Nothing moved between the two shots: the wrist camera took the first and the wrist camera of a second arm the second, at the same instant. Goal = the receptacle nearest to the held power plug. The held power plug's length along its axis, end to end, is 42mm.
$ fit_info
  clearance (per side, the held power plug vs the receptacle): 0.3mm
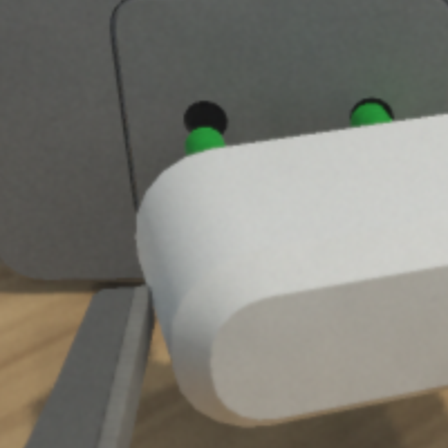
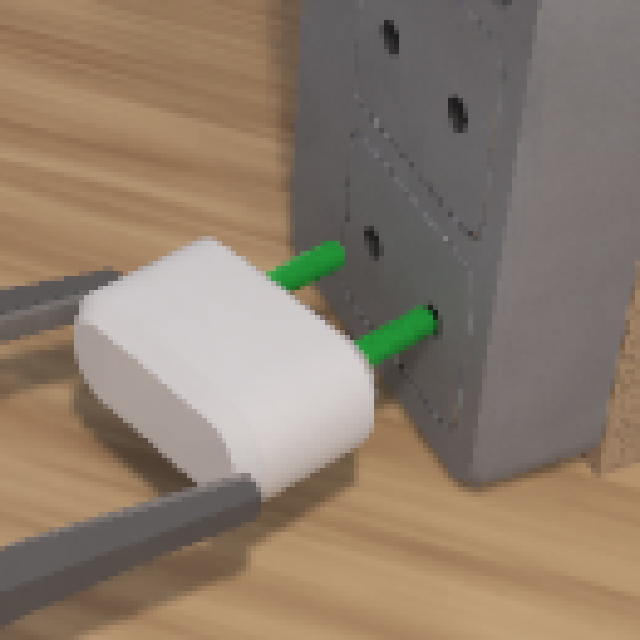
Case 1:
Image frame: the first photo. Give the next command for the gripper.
Swing the held power plug's back end 16° to the left and 3° further from the camera, pivoting on its tip. Then slide it straight in.
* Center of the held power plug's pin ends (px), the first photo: (286, 131)
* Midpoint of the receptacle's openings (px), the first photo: (288, 119)
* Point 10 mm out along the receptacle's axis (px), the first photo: (285, 160)
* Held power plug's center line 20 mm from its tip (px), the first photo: (334, 215)
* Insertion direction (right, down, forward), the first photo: [-0.02, -0.58, 0.81]
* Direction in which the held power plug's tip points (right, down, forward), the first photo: [-0.30, -0.55, 0.78]
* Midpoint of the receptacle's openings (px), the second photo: (402, 281)
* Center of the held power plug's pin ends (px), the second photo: (382, 285)
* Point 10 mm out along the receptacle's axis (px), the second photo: (340, 298)
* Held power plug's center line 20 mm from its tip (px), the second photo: (277, 341)
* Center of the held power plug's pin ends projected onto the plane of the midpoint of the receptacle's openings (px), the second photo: (402, 279)
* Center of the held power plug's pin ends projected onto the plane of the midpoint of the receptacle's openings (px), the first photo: (287, 118)

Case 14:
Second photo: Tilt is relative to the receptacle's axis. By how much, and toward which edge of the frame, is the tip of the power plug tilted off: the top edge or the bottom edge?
10° toward the top edge

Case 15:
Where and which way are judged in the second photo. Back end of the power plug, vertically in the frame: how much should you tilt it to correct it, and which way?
10°, up
